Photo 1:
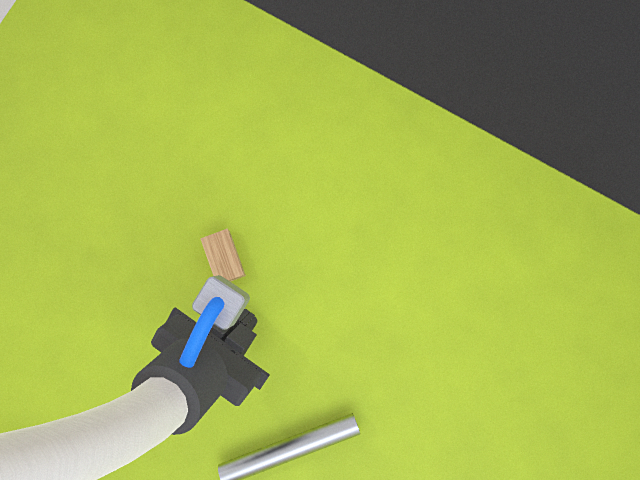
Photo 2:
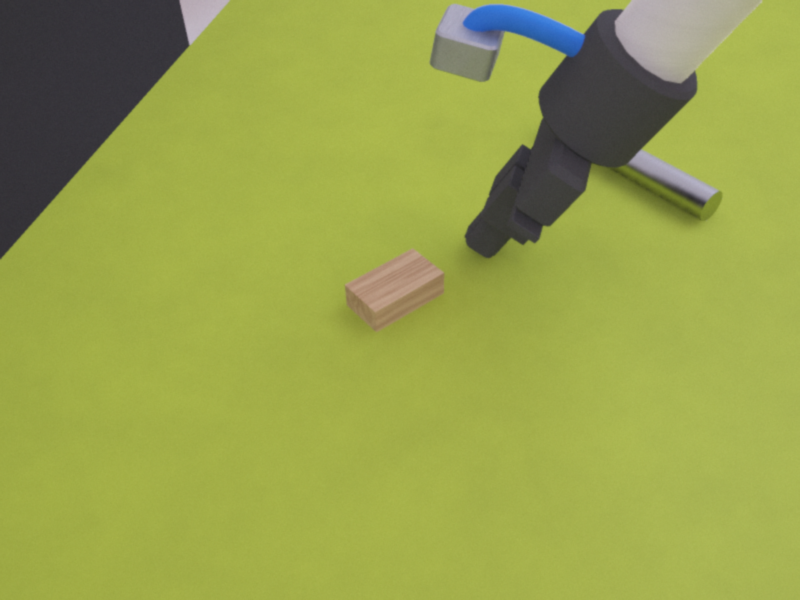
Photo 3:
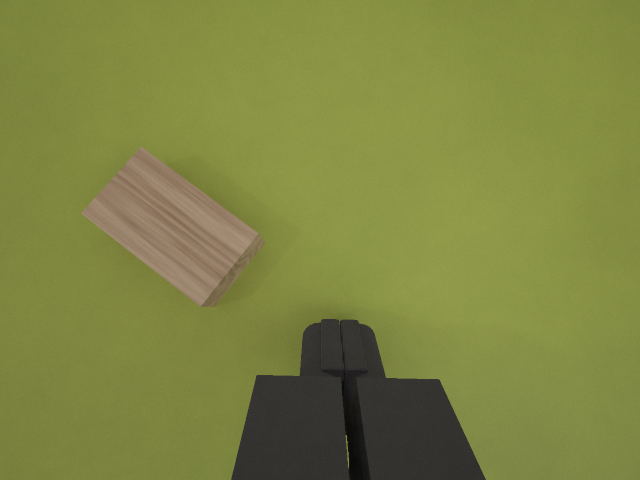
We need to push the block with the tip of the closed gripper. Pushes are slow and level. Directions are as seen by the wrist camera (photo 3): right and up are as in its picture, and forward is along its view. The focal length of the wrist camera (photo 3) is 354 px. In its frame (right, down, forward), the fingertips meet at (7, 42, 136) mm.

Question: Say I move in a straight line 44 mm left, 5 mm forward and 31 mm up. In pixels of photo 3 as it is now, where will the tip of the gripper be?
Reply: (228, 266)

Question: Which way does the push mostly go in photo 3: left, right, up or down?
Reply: left

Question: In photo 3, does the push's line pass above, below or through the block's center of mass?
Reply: Through it

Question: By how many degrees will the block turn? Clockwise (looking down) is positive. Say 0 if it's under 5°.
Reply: 0

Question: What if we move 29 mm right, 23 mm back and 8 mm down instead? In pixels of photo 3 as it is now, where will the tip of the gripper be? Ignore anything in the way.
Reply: (431, 394)
